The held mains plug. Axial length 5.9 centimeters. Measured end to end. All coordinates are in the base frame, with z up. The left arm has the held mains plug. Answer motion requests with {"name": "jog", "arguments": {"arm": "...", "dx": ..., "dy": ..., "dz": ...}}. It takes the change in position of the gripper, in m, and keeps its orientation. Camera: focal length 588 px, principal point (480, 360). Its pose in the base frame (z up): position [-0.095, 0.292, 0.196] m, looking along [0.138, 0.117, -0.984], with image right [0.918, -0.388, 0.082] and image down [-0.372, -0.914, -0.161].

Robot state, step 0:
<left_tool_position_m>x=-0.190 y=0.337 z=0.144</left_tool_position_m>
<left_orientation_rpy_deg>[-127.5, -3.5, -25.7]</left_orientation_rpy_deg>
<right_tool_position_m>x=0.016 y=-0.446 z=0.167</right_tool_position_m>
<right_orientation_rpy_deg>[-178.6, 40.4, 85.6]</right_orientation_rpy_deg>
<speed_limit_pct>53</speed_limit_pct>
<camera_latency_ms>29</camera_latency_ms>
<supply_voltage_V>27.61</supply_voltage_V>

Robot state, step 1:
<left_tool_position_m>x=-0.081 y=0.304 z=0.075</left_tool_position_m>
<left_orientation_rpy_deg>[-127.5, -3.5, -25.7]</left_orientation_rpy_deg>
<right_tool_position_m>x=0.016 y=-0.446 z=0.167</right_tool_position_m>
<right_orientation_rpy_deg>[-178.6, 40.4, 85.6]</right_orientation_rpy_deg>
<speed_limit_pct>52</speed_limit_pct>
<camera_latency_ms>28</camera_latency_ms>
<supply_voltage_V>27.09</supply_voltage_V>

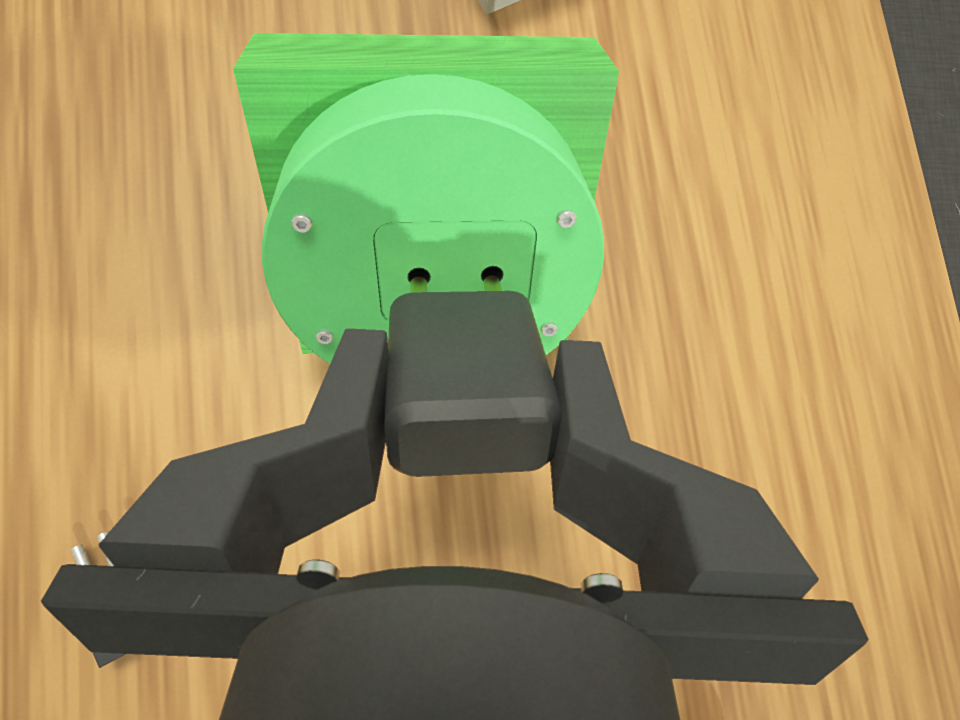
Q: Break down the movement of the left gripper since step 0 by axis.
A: x=0.109 y=-0.033 z=-0.069
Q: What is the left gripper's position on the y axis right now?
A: 0.304 m
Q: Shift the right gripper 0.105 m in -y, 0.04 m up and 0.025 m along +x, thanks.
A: {"name": "jog", "arguments": {"arm": "right", "dx": 0.025, "dy": -0.105, "dz": 0.040}}
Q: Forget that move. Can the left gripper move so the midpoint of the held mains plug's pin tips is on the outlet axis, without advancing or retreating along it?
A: {"name": "jog", "arguments": {"arm": "left", "dx": 0.000, "dy": 0.001, "dz": 0.001}}
